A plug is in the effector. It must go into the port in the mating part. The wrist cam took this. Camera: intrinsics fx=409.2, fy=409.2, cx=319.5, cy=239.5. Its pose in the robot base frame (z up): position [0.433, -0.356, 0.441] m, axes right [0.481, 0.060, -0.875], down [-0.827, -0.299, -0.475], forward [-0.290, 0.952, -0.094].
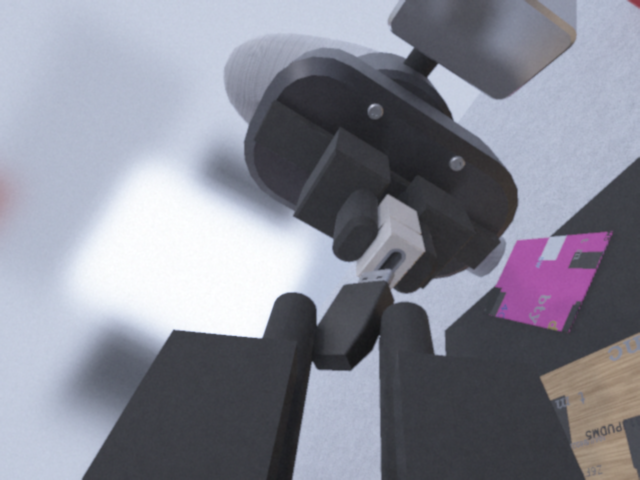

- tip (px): (378, 274)
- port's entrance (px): (389, 264)
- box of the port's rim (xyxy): [376, 251, 402, 277]
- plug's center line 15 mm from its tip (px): (356, 314)
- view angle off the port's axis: 34 degrees
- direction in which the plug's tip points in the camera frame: [0.41, -0.49, 0.77]
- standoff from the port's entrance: 8.4 mm
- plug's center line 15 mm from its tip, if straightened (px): (379, 317)
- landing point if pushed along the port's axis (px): (377, 255)
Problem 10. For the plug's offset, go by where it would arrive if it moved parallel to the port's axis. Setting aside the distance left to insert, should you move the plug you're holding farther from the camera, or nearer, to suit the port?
Farther
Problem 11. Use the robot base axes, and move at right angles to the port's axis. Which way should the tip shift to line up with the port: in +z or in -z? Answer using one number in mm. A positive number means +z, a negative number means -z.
-3.9
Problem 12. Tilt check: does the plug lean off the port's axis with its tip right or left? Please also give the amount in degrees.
18 degrees right
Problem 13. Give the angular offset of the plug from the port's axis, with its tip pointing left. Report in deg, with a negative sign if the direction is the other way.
-18
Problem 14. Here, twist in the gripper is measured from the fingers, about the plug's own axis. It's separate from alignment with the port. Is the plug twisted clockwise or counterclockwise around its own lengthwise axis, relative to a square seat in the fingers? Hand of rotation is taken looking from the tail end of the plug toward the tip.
counterclockwise
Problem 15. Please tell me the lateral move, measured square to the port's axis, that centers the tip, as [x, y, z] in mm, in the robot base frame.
[-0.8, 0.4, -3.9]
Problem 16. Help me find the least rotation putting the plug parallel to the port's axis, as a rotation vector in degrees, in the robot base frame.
[15, -4, 10]
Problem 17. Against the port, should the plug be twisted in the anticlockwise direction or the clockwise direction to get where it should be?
anticlockwise
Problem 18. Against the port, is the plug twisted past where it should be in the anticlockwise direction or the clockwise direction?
clockwise
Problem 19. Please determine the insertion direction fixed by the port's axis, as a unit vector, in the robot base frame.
[0.22, 0.97, 0.07]
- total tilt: 18 degrees
